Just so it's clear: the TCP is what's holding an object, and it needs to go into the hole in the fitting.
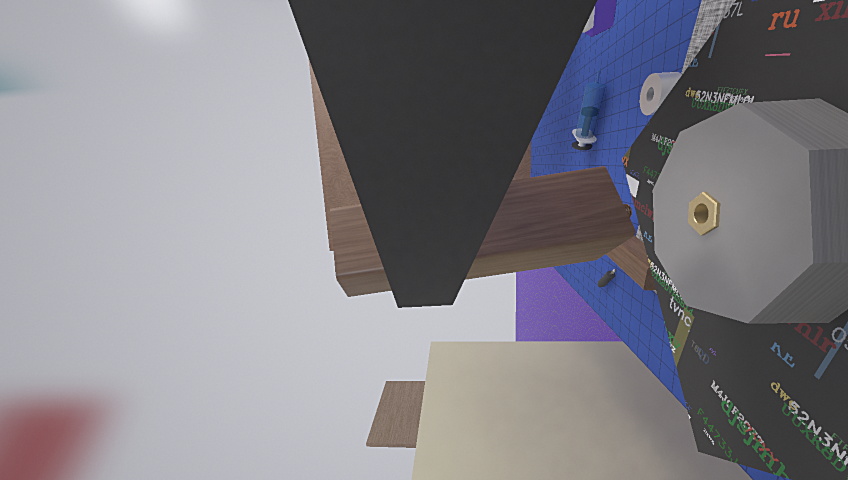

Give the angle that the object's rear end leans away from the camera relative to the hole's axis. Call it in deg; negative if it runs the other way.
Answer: -12.9
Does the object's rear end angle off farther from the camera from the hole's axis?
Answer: No
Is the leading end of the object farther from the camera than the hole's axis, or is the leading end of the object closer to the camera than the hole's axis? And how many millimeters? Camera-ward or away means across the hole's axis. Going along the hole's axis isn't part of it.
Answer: Farther, 1.0 mm
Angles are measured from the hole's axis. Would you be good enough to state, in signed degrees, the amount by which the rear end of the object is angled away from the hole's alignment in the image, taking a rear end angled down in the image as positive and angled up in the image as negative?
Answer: +6.3°
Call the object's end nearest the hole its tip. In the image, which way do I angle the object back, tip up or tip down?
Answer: Tip down
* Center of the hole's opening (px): (700, 213)
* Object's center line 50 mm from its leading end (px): (497, 231)
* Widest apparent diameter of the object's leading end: 16 px
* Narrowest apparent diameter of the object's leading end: 11 px
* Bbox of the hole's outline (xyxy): [693, 203, 708, 224]
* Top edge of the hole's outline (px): (700, 203)
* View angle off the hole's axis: 56.1°
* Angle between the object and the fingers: 90.3°
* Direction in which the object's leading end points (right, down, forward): [0.98, -0.15, 0.13]
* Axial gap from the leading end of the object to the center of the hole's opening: 24.9 mm
